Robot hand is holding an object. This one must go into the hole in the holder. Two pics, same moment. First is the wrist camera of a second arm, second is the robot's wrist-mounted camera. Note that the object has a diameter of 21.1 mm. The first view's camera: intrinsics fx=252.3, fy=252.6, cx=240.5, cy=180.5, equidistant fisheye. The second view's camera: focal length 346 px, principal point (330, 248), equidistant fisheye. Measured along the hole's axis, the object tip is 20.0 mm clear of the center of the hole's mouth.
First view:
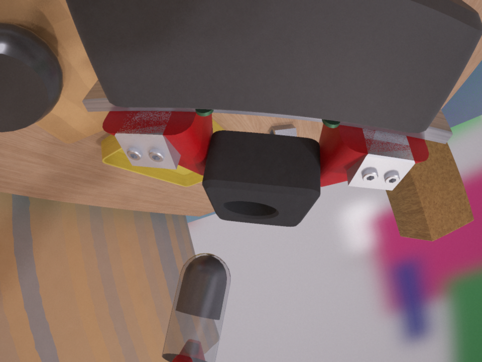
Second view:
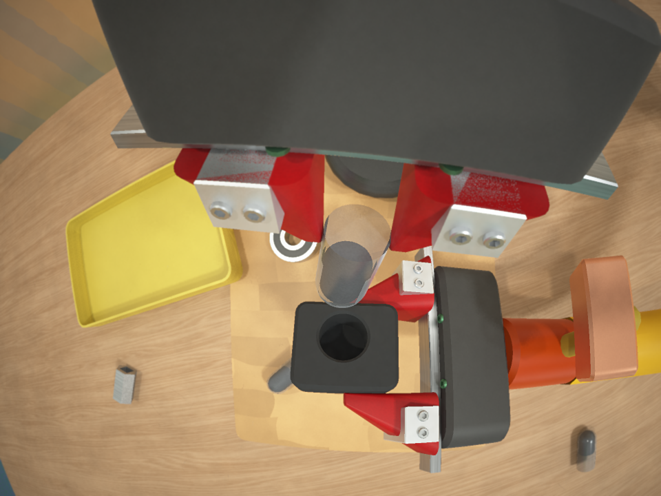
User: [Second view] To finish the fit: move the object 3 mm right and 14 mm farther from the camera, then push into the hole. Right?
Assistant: No. That move goes the wrong way. Swing the object's back end 7 degrees left and 3 degrees closer to the camera, pivoting on its tip. Move the object 3 mm right and 14 mm closer to the camera. Then guide it straight in.
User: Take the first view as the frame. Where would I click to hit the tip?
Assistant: (210, 254)
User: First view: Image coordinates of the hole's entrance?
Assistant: (249, 211)
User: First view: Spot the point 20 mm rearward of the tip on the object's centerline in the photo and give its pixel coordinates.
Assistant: (200, 300)
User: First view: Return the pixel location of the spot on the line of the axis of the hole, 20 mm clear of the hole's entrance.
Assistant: (243, 258)
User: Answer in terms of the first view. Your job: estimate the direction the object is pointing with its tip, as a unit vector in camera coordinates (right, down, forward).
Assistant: [0.17, -0.85, 0.49]
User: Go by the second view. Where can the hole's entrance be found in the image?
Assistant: (343, 336)
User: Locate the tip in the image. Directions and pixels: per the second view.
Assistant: (338, 291)
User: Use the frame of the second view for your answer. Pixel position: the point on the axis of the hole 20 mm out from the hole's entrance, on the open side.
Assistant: (344, 324)
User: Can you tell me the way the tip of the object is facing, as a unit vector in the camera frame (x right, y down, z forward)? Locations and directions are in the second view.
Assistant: [-0.11, 0.51, 0.85]
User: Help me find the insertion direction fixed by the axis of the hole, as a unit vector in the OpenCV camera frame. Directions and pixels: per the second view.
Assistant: [0.01, 0.47, 0.88]
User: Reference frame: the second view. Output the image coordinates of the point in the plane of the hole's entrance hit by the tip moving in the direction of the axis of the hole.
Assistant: (338, 306)
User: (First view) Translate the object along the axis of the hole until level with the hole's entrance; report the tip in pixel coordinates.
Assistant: (217, 209)
